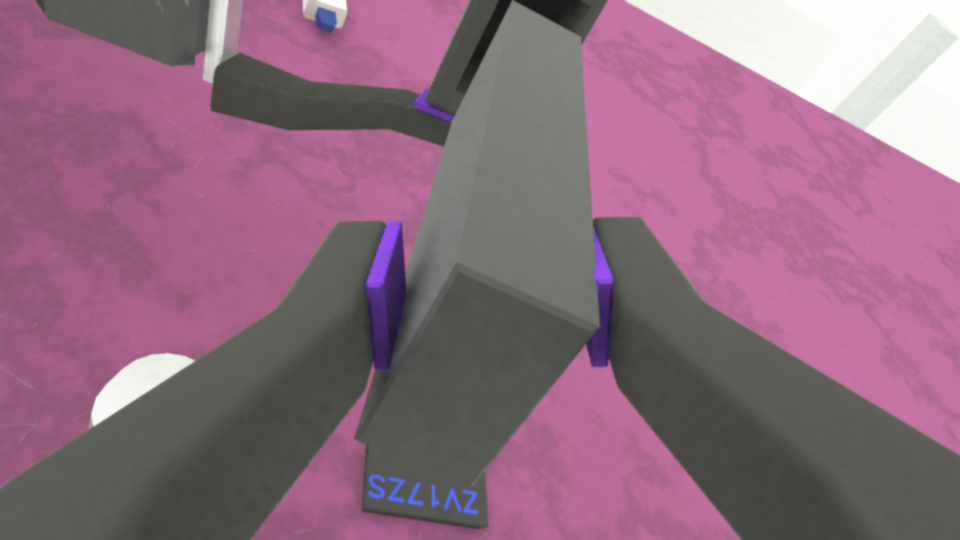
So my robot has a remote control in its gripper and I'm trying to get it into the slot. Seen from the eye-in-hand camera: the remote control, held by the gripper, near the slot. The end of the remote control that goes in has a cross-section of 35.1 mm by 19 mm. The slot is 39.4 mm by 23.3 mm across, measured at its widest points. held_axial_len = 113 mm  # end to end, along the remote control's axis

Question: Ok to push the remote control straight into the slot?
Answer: Yes. It's lined up and straight, so push it straight in.
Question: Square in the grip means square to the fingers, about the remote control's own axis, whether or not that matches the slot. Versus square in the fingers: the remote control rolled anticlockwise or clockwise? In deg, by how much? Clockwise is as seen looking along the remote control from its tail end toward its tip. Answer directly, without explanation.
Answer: 27° clockwise
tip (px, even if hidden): [514, 79]
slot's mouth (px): [520, 50]
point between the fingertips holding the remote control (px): [489, 257]
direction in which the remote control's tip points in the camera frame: [0.09, -0.58, 0.81]
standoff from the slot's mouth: 0.0246 m
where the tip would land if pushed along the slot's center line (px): [518, 49]
